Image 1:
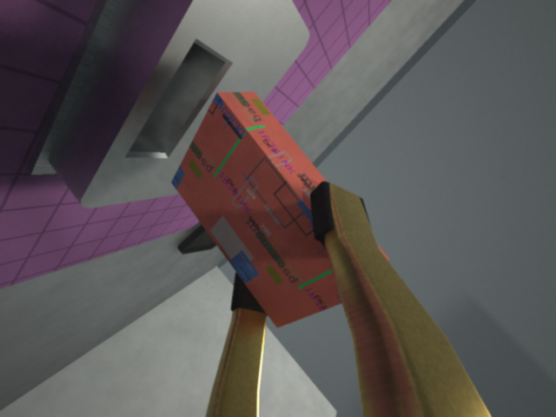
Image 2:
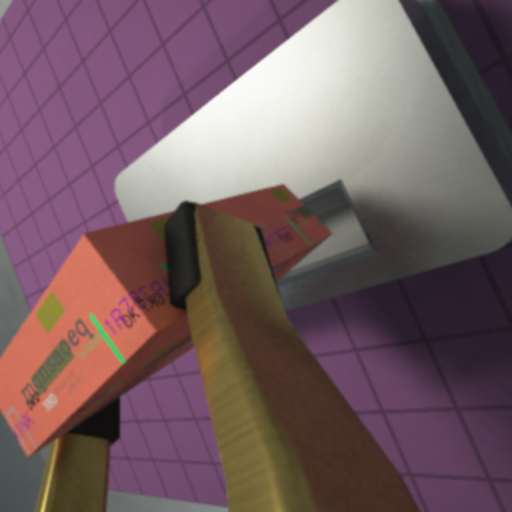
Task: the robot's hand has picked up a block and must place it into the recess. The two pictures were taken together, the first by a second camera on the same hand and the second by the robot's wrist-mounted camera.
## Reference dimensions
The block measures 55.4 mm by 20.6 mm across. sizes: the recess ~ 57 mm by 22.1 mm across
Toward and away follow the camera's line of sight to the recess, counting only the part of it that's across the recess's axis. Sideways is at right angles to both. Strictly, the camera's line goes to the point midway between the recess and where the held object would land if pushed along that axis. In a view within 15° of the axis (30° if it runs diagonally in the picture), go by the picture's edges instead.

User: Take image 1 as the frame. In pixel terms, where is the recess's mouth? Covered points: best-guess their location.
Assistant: (179, 109)
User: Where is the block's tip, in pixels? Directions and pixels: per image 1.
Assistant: (208, 140)
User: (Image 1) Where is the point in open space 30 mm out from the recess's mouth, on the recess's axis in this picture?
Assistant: (220, 155)
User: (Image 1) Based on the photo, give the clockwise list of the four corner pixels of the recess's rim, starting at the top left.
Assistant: (196, 45), (228, 65), (167, 155), (130, 154)
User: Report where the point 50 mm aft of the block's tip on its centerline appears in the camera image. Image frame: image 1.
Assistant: (276, 229)
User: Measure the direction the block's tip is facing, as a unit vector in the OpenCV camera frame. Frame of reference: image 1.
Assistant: [-0.61, -0.79, 0.10]
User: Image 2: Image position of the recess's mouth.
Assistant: (279, 248)
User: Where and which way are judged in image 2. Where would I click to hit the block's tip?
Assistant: (247, 264)
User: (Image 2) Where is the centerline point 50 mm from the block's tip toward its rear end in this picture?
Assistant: (158, 309)
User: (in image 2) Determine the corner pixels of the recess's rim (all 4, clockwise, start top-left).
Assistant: (210, 247), (338, 187), (369, 249), (233, 296)
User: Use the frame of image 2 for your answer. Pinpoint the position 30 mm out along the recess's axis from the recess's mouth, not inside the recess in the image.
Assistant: (234, 270)
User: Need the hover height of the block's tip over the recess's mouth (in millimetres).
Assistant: 21 mm
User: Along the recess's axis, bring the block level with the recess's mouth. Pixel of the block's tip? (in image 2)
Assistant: (278, 249)
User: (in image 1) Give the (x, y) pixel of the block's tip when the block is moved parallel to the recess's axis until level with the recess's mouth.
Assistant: (180, 108)
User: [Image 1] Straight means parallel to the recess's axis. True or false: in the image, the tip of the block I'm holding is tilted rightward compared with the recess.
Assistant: True
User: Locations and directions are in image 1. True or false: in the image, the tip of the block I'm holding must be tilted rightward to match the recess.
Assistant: False
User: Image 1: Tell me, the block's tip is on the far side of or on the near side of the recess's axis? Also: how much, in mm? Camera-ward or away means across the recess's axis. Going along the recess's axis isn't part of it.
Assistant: 0 mm
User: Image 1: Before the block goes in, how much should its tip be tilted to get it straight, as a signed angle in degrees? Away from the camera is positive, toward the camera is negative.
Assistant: +2°
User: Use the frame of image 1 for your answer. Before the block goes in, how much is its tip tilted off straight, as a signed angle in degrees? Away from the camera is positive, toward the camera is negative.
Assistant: -2°
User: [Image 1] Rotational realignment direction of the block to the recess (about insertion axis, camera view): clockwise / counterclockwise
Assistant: clockwise
